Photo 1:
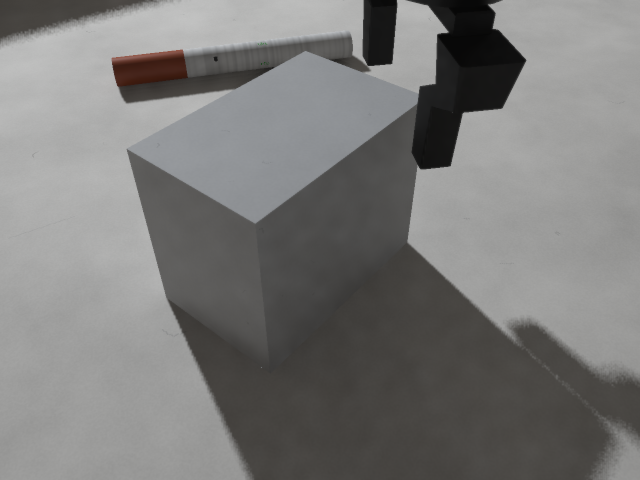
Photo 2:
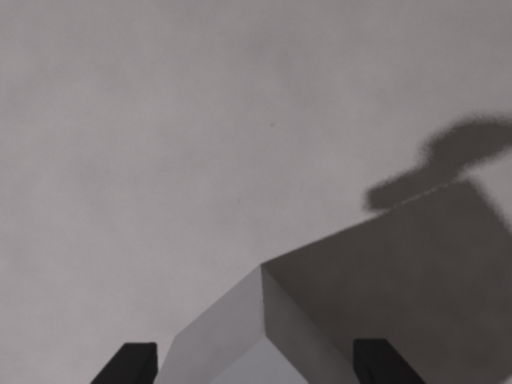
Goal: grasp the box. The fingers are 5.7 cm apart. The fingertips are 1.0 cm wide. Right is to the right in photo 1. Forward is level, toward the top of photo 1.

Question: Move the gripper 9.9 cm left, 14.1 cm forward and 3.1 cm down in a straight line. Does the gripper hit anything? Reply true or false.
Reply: true
